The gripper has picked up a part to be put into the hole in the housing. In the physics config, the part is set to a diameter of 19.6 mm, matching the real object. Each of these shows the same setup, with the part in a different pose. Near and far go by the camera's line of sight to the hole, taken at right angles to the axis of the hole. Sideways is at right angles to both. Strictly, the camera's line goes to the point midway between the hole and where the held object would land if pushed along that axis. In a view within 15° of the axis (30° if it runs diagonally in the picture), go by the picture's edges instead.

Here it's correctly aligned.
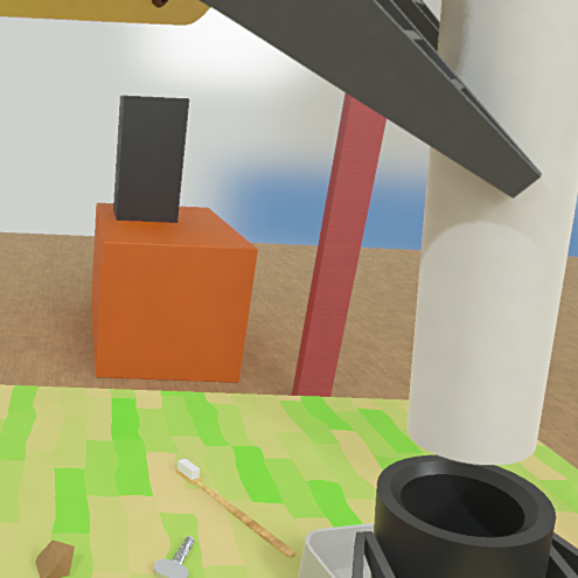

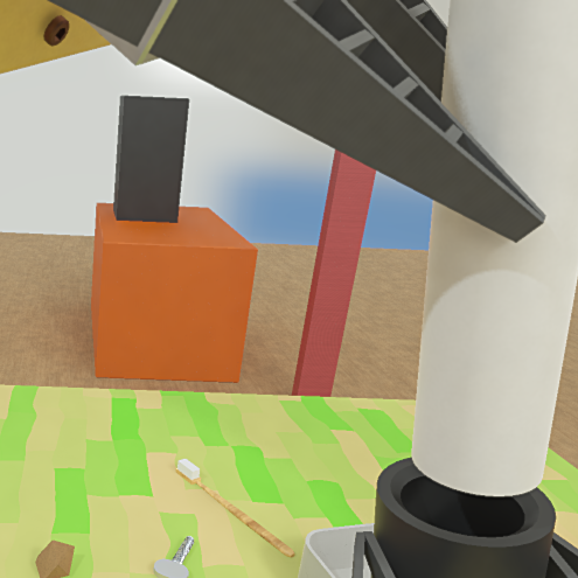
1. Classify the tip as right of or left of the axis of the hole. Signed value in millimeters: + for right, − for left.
1.4

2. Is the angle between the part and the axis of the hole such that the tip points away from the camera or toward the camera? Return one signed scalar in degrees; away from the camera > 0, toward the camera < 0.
1
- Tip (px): [474, 462]

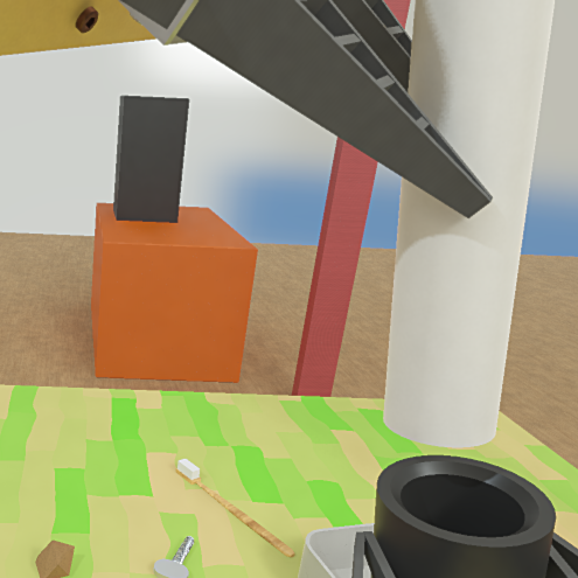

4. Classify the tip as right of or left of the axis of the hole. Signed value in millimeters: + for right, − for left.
-5.2

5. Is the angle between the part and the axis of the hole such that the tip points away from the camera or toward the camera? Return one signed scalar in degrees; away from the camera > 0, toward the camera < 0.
-3
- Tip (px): [437, 424]

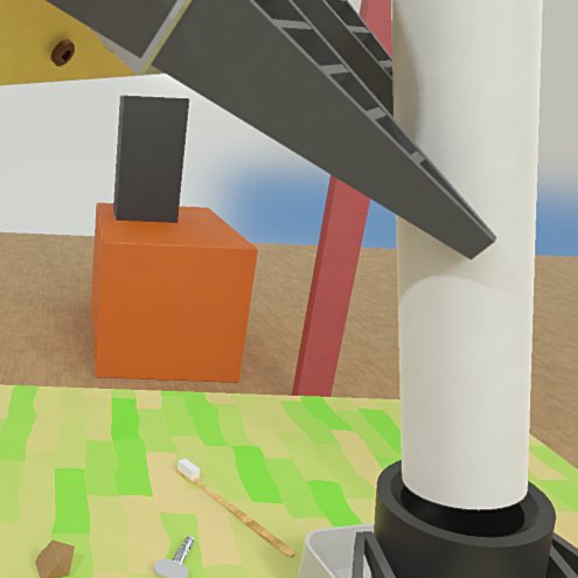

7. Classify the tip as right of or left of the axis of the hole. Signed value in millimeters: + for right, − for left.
-0.2

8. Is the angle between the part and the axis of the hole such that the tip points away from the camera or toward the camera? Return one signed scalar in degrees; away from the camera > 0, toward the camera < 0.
-4
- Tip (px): [462, 481]

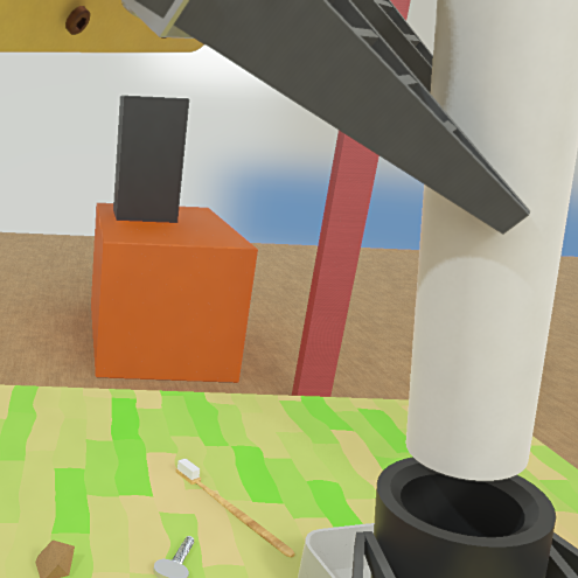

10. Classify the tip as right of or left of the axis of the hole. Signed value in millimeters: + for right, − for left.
-0.3

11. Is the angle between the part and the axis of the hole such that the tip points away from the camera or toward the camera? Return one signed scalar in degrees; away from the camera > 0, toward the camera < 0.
2
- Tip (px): [464, 449]

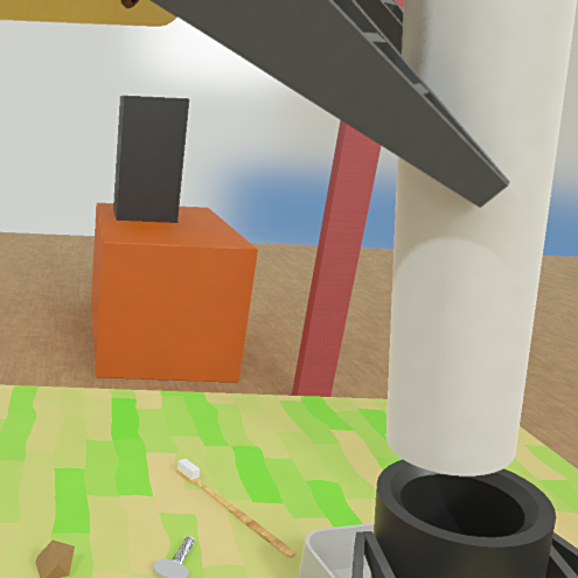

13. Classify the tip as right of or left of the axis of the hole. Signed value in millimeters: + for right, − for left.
-2.9

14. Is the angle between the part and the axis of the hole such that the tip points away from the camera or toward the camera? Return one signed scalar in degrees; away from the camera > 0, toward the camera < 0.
3
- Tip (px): [448, 441]

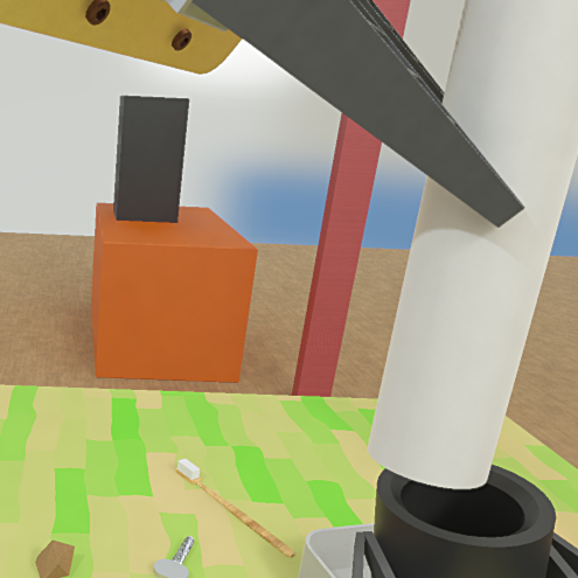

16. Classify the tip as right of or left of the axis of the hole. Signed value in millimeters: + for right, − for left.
-6.3

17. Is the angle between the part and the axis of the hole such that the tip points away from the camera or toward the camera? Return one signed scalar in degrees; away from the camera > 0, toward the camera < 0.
-9
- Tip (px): [425, 461]
